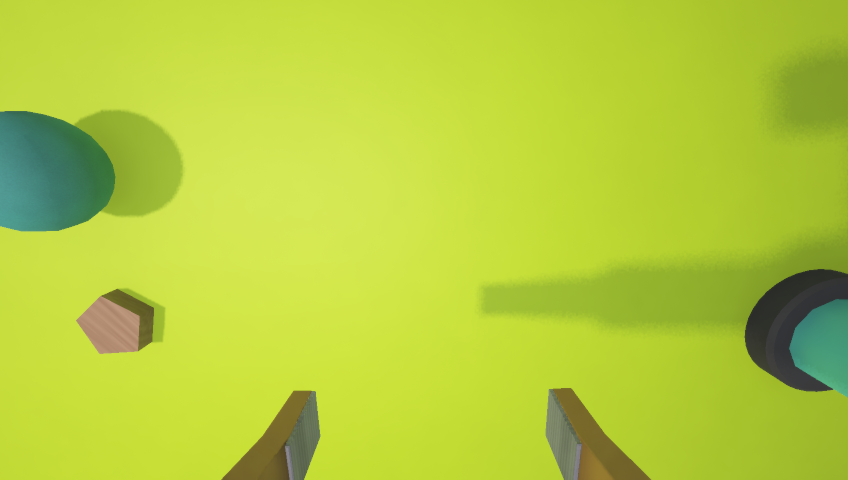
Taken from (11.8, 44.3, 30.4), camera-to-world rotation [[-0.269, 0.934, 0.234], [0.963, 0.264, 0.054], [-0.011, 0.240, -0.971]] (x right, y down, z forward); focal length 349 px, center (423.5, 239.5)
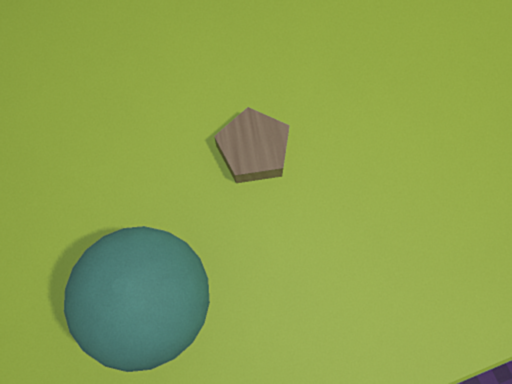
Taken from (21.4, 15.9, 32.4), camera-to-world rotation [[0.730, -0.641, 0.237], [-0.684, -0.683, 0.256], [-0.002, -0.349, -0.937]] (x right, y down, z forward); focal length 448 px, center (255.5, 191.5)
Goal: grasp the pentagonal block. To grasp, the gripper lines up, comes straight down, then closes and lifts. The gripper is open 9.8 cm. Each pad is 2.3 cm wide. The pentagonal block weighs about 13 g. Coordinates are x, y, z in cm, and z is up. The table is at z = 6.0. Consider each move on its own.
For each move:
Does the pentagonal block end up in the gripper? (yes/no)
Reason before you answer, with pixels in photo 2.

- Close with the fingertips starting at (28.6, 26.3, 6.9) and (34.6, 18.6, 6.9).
Open fingertips: (226, 147) and (382, 168)
Their height above the table: 0.9 cm
Way in: a finger hits the pentagonal block at (223, 153).
Answer: no

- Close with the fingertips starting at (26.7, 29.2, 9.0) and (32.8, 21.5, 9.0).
Open fingertips: (169, 119) and (333, 141)
Their height above the table: 3.0 cm
Way in: clear.
Between the pads: nothing. They close 1.6 cm short of it.
Answer: no

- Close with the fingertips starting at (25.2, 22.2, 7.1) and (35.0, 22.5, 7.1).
Open fingertips: (229, 228) and (340, 123)
Their height above the table: 1.1 cm
Way in: clear.
The fingers overlap it by 0.3 cm from their tips.
They meet a corner or a slope.
That's too steep for friction to hold.
Answer: no
